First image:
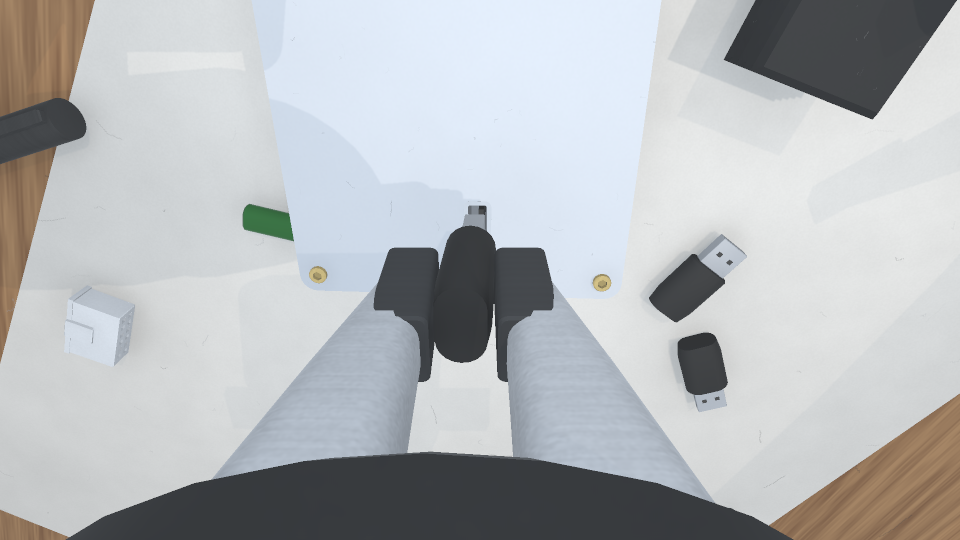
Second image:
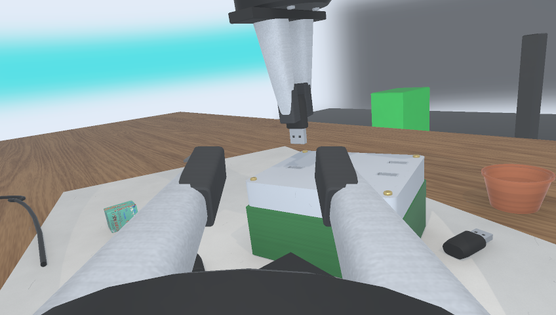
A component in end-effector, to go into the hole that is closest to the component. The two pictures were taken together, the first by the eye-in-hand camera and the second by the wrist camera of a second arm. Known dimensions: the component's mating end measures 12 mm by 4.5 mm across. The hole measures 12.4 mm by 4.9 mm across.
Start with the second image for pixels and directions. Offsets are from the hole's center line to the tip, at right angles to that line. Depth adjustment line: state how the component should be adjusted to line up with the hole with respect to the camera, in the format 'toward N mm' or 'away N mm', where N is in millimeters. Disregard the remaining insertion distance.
away 3.6 mm
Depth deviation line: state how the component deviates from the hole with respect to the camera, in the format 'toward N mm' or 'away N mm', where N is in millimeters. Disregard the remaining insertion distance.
toward 3.6 mm
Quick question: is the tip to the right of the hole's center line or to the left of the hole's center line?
Right
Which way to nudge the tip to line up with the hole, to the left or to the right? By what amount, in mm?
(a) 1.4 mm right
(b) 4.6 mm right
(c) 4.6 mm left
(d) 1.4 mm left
c
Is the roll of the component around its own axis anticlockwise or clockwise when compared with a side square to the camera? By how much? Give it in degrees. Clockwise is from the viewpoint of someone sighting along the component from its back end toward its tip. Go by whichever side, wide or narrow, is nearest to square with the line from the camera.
Unclear from this view: somewhere between 34° clockwise and 4° clockwise. I'd look again from closer, or from another side.
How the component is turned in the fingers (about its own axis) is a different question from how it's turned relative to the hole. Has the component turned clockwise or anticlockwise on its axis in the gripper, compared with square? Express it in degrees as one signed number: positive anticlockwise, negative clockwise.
0
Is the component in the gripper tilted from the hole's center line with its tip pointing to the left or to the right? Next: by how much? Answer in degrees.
0°
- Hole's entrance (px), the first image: [477, 227]
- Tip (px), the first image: [475, 238]
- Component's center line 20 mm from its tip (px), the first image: [468, 280]
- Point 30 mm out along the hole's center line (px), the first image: [468, 283]
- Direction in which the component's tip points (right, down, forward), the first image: [0.06, -0.46, 0.88]
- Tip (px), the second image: [298, 143]
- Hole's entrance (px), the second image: [295, 167]
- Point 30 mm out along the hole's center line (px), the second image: [291, 129]
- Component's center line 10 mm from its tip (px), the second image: [297, 130]
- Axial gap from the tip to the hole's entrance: 19.7 mm
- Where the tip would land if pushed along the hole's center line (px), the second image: [301, 168]
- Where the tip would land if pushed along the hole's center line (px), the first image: [480, 206]
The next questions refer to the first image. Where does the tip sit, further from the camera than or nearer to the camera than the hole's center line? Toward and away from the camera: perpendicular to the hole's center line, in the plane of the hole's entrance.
Nearer
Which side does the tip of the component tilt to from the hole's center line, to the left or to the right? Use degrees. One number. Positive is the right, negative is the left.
0
